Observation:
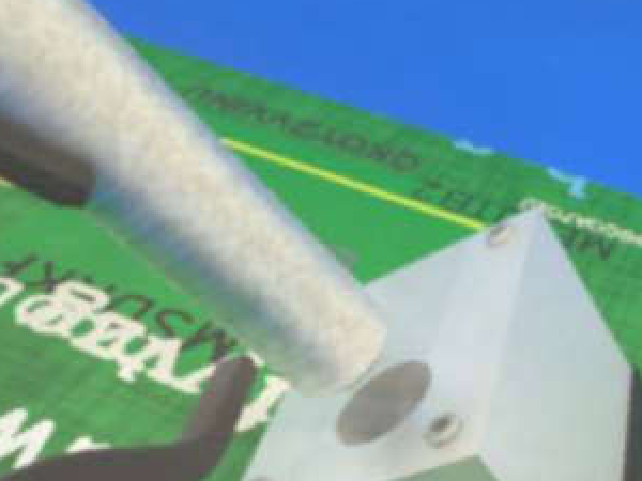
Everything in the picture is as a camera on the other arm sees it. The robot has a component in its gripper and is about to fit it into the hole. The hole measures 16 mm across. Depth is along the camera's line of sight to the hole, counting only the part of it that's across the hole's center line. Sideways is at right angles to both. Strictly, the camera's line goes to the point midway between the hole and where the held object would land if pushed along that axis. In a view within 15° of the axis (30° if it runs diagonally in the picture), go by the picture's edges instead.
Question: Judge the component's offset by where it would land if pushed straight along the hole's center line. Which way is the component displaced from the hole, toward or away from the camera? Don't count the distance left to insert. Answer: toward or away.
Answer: away
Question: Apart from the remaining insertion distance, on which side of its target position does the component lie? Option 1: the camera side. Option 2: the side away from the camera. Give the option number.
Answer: 2
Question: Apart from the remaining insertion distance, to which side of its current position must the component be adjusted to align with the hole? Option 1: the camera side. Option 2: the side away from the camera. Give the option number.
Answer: 1
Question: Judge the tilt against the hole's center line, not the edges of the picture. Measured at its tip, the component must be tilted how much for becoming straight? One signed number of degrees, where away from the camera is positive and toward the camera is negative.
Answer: -10°
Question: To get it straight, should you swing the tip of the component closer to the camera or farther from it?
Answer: closer
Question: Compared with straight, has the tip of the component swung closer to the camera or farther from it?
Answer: farther
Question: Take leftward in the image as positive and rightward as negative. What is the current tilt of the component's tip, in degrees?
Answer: -7°
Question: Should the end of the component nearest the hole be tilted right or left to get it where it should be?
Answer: left
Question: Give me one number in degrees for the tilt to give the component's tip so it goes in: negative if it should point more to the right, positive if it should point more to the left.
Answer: +7°
